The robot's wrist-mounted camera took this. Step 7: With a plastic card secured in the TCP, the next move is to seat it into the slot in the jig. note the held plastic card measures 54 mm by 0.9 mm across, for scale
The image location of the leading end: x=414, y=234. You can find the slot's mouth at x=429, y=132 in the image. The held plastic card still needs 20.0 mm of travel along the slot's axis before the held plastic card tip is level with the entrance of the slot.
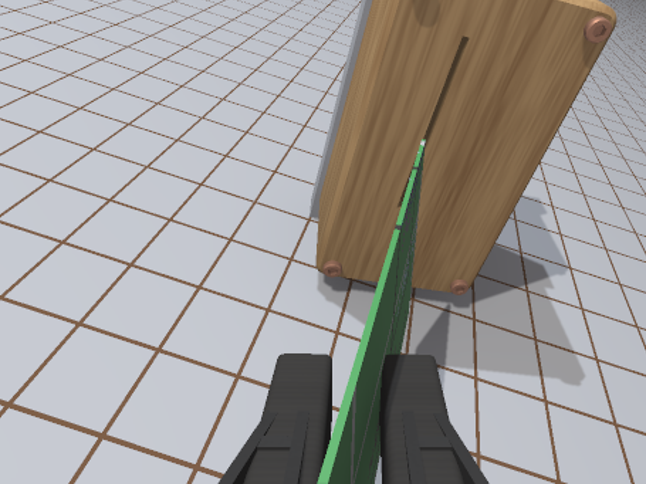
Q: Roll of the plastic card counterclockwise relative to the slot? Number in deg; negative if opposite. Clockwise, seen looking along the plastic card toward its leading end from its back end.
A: 14

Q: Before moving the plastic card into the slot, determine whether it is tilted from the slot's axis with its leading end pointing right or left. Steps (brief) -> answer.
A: Leading end at x=414, y=234
50 mm back along its center line: x=371, y=420
If it were straight, that would be at x=455, y=450
The difference has a component of 72.2 px left
At about 6.16 px/mm, that's 72.2 / 6.16 = 11.7 mm
Its back end leans asin(11.7 / 50) = 14° that way, so its leading end points right
Answer: Right

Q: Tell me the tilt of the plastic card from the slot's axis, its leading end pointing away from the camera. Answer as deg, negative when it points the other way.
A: 11

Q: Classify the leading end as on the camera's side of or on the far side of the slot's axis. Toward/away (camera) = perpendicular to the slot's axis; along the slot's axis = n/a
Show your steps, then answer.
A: Leading end at x=414, y=234, slot at x=429, y=132
Gap along the axis ≈ 20.0 mm
Pushed straight in, it lands at x=405, y=186
Its miss has a component of 47.6 px away from the camera
Scale that way ≈ 2.9 px/mm
Offset = 47.6 / 2.9 = 16.4 mm
Answer: Far side

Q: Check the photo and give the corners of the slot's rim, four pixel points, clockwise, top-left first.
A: x=461, y=38, x=468, y=39, x=403, y=207, x=397, y=206

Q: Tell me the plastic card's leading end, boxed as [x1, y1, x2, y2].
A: [405, 144, 425, 309]

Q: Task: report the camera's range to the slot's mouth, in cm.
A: 12.6 cm

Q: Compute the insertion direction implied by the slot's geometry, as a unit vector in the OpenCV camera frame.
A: [-0.06, -0.54, 0.84]

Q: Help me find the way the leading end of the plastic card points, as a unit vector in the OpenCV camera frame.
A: [0.22, -0.42, 0.88]
